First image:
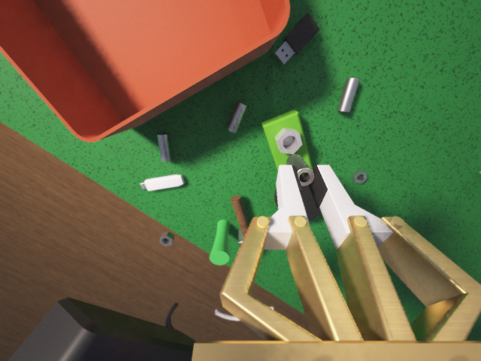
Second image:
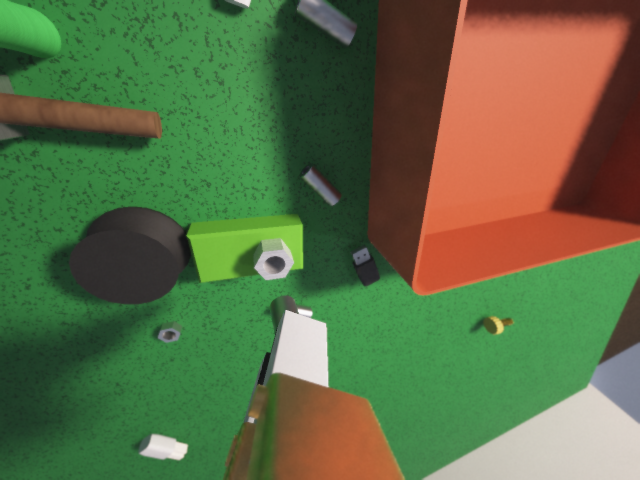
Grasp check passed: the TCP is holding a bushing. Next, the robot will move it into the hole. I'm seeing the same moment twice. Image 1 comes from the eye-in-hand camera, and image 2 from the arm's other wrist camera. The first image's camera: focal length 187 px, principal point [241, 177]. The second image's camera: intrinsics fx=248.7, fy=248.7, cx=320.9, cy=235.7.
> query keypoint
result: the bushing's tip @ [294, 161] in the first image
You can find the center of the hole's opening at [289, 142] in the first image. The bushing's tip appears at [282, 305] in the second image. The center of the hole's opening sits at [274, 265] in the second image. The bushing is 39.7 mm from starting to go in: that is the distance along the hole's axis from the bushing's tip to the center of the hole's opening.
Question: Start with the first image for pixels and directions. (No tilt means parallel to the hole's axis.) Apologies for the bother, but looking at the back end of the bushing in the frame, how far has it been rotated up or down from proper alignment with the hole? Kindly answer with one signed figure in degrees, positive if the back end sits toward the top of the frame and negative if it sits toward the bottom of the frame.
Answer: +2°
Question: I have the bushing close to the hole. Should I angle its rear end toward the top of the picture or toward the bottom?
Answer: Bottom
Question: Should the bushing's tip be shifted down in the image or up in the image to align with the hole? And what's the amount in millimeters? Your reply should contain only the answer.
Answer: 3 mm up
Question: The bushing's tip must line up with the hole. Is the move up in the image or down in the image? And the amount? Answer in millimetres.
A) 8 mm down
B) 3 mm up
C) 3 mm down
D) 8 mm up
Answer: B
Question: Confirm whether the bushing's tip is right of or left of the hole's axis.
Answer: Left
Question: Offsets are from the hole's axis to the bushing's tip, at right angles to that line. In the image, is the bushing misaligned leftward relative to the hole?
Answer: Yes
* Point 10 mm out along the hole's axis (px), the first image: [292, 145]
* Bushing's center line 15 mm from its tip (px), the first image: [299, 169]
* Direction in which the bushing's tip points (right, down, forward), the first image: [0.05, -0.40, 0.92]
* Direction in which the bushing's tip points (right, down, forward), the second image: [-0.32, -0.44, 0.84]
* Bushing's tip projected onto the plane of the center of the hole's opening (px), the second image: [272, 255]
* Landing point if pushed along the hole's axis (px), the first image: [282, 145]
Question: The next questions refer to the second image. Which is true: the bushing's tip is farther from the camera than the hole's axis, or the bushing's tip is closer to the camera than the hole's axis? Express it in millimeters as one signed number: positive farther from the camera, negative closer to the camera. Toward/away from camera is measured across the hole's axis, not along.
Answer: -7
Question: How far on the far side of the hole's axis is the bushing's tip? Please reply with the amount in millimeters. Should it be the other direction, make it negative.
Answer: -7
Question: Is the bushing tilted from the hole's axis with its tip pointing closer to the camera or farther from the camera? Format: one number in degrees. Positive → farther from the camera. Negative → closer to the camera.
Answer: 2
